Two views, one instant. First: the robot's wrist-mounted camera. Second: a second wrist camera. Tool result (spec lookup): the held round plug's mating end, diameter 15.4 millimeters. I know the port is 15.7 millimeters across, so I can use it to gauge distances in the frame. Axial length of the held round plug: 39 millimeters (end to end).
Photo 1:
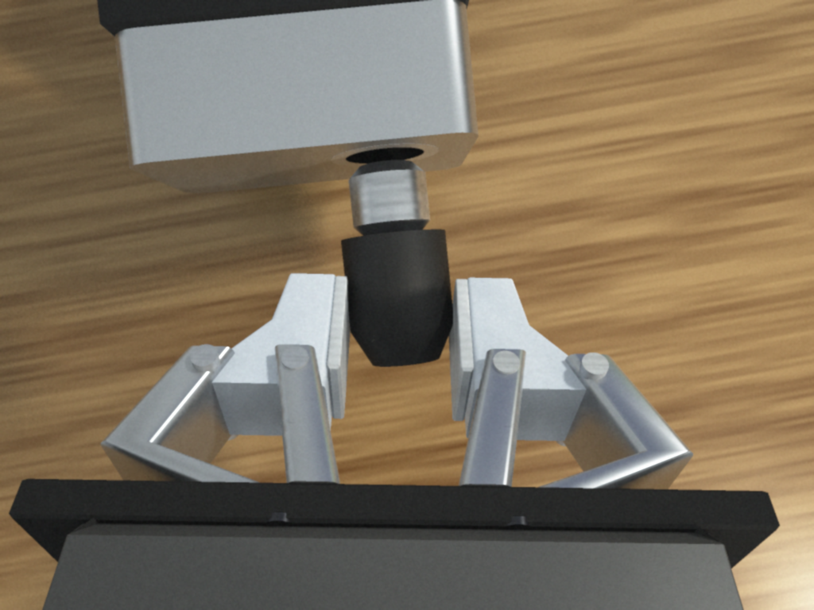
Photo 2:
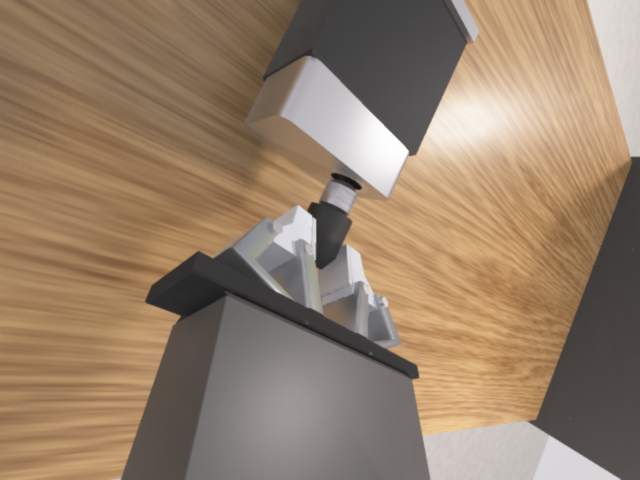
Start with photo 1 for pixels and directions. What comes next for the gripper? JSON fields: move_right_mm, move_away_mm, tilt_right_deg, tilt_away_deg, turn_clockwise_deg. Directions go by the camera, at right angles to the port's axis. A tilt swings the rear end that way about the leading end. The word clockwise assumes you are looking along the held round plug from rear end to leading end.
{"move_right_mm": 0.0, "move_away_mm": 0.0, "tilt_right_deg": 0, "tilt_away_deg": 0, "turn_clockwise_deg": 0}
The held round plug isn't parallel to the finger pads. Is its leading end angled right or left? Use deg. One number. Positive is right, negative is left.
-7
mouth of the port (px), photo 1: (384, 155)
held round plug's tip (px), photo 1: (385, 165)
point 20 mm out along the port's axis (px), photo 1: (395, 255)
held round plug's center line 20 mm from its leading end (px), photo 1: (396, 265)
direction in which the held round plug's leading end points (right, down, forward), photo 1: [-0.10, -0.99, -0.04]
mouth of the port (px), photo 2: (346, 181)
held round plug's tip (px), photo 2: (344, 185)
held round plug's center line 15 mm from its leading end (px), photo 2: (330, 214)
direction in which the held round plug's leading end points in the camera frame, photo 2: [0.42, -0.90, 0.06]
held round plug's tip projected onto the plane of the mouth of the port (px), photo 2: (346, 181)
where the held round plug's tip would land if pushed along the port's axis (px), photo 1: (384, 155)
